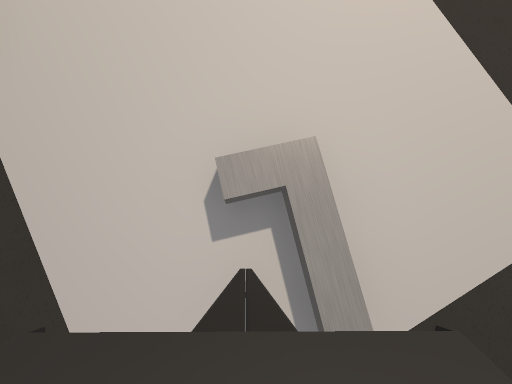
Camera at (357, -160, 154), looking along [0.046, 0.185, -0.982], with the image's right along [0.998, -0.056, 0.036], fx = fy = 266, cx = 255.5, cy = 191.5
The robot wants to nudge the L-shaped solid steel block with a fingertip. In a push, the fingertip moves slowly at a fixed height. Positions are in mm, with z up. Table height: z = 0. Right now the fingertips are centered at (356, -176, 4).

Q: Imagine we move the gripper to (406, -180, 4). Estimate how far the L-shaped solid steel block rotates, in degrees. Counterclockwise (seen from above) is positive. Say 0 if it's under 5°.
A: 19

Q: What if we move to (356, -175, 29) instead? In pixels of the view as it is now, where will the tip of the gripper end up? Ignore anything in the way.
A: (245, 276)

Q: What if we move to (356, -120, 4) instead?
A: (241, 173)
